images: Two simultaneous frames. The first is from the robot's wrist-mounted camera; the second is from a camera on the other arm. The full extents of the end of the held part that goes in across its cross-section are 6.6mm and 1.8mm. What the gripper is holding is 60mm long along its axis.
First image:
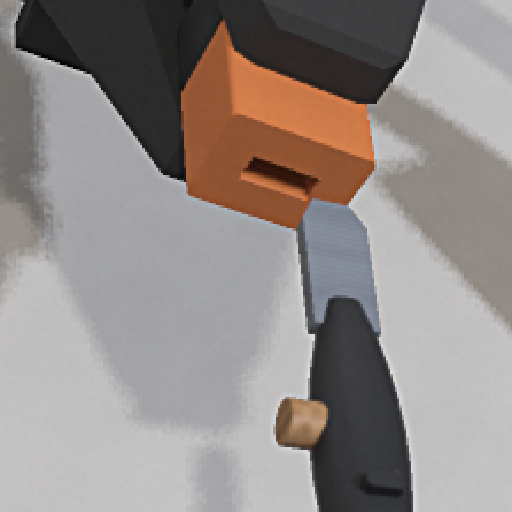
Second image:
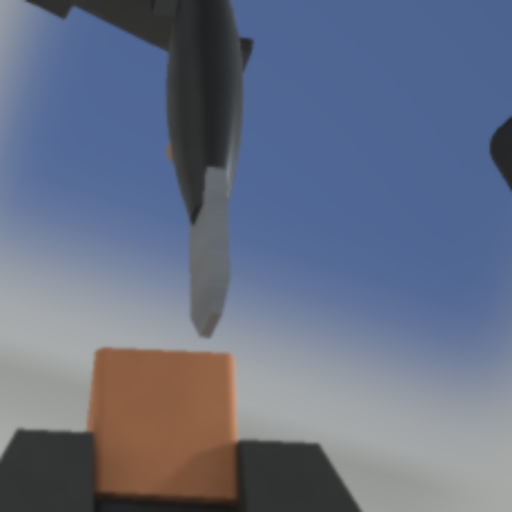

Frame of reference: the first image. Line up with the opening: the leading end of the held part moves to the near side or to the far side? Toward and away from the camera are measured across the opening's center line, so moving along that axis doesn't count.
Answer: far side
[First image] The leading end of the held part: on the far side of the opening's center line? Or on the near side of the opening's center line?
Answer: near side
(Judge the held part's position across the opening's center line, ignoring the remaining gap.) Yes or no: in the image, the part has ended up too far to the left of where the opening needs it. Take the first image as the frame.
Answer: No
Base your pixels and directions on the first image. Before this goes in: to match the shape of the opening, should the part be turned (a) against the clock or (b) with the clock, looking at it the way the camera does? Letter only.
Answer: b
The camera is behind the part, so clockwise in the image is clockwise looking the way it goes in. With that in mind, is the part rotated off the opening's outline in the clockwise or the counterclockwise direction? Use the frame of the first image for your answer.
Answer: It's rotated off in the counterclockwise direction.
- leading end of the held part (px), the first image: (328, 206)
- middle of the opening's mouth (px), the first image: (280, 179)
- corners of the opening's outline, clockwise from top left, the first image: (253, 158), (319, 181), (306, 199), (241, 177)
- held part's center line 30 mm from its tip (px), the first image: (360, 467)
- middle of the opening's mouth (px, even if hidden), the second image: (155, 402)
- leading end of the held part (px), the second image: (210, 325)
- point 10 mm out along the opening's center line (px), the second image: (155, 310)
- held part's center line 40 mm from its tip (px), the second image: (202, 9)
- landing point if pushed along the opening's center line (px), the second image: (212, 392)
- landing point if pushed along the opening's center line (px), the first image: (322, 152)
